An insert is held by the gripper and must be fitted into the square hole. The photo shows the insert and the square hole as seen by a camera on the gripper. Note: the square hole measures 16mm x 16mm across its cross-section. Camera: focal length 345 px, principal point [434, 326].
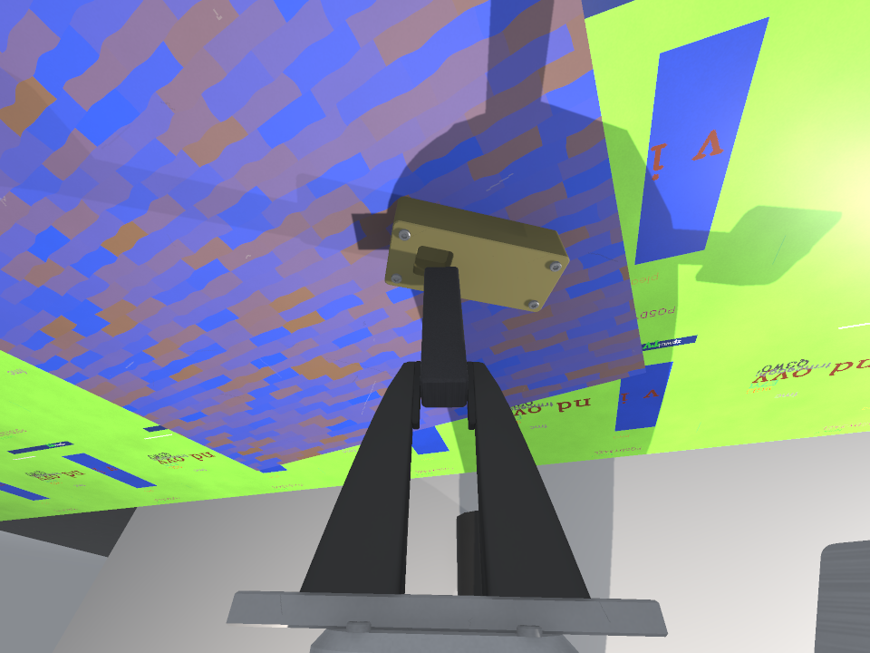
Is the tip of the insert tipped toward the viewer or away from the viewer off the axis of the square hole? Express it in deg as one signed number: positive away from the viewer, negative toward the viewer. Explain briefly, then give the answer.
If it were straight, the insert would be seen about 37° from end-on
It's seen about 35° from end-on
Its tail end leans 37 - 35 = 2° toward the viewer, so its tip points away from the viewer
=> +2
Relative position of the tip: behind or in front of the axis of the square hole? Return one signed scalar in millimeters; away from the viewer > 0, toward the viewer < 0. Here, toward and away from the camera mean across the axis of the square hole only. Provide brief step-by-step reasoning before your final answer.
Tip at [441, 279], square hole at [432, 263]
Gap along the axis ≈ 3.5 mm
Pushed straight in, it lands at [441, 275]
Its miss has a component of 11.3 px away from the viewer
Scale that way ≈ 1.78 px/mm
Offset = 11.3 / 1.78 = 6.3 mm
=> +6.3
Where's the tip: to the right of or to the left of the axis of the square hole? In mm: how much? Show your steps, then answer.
Tip at [441, 279], square hole at [432, 263]
Gap along the axis ≈ 3.5 mm
Pushed straight in, it lands at [441, 275]
Its miss has a component of 9.2 px to the right
Scale that way ≈ 2.16 px/mm
Offset = 9.2 / 2.16 = 4.3 mm
=> 4.3 mm right
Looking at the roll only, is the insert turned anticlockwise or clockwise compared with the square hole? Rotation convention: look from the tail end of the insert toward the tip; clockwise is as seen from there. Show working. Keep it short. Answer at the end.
Across its tip, its midline runs from [426, 280] to [456, 279]
Matched to the square hole, that would run from [427, 277] to [455, 282]
So it's rolled about 14° anticlockwise
=> anticlockwise
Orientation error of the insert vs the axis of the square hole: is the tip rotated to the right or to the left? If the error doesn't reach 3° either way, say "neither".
neither
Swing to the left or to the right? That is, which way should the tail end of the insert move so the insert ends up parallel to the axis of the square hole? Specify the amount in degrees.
1° left
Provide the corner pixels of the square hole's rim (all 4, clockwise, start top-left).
[418, 245], [454, 252], [445, 280], [412, 274]
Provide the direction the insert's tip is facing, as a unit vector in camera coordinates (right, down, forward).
[0.00, -0.68, 0.73]
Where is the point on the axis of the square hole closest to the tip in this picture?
[432, 268]
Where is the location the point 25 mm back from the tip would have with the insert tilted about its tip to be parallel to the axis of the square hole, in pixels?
[441, 317]
